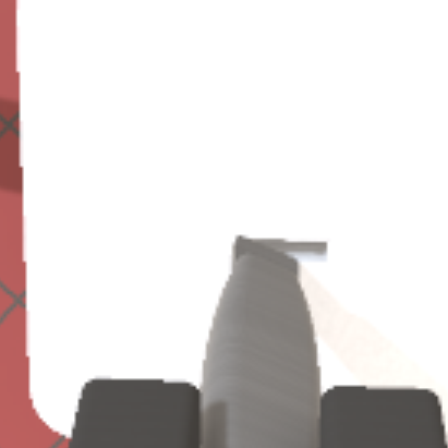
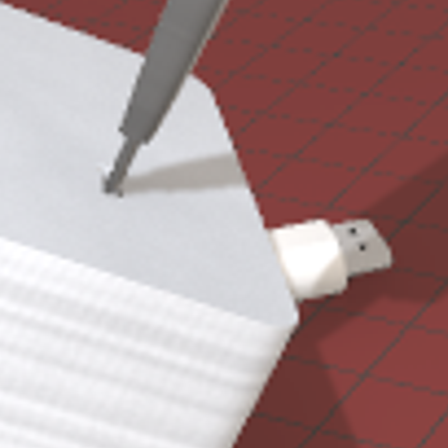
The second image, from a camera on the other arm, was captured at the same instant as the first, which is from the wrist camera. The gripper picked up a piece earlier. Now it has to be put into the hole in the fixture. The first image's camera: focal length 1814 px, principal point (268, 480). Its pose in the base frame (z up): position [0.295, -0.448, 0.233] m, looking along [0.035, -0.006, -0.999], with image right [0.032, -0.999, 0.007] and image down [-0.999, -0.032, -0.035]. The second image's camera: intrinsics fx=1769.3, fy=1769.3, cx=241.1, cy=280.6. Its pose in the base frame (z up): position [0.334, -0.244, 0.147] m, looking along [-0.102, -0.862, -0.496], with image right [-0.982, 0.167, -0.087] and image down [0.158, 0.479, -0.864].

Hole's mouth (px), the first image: (288, 252)
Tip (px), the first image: (265, 250)
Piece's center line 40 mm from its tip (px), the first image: (260, 421)
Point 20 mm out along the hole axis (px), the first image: (288, 328)
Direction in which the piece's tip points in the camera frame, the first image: [0.01, -0.47, 0.88]
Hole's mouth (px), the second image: (111, 180)
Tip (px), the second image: (112, 187)
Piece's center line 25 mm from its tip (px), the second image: (191, 14)
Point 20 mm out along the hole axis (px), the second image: (173, 44)
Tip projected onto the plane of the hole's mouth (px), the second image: (111, 188)
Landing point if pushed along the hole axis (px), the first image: (265, 249)
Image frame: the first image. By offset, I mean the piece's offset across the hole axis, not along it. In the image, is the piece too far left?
Yes
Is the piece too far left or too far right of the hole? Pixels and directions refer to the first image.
left
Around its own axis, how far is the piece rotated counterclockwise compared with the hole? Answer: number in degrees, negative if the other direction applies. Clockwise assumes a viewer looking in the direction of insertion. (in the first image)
-22.4
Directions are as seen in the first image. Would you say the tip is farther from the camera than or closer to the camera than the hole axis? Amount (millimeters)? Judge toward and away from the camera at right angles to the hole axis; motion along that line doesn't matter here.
Closer, 0.2 mm
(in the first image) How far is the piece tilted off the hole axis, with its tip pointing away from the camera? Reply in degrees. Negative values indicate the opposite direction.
0.0
